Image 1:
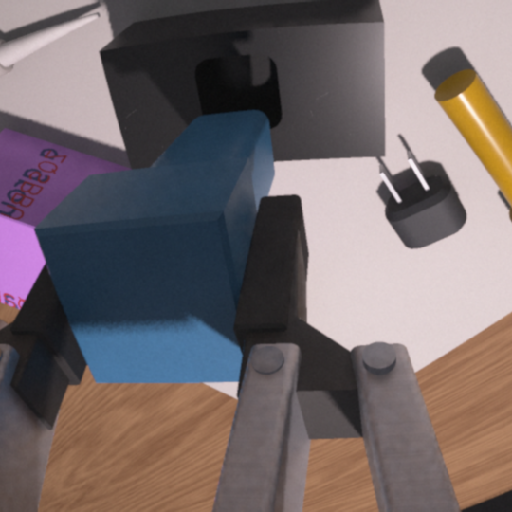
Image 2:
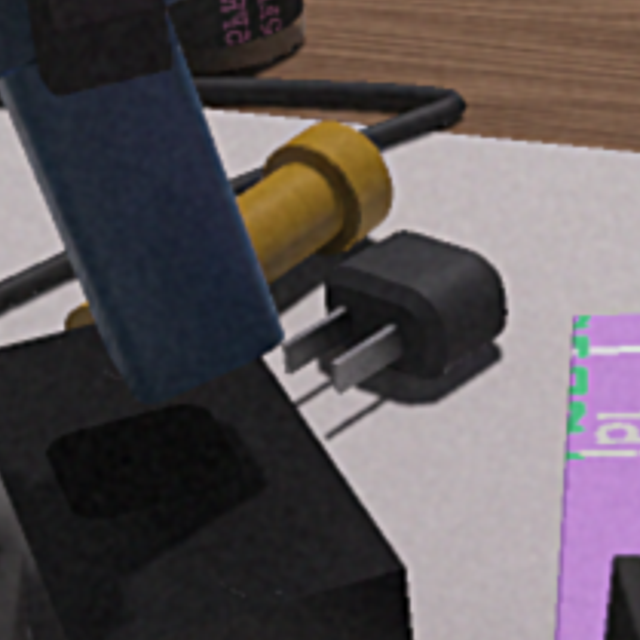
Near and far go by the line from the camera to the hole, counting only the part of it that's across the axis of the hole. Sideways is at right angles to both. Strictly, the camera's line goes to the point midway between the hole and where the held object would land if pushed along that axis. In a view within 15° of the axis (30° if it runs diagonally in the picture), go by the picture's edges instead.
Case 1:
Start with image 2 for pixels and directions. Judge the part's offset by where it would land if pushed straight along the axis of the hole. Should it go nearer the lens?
Yes
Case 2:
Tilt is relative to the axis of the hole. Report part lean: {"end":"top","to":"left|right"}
{"end":"top","to":"left"}
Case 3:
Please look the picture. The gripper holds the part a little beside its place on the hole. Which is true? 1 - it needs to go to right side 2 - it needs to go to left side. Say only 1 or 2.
2
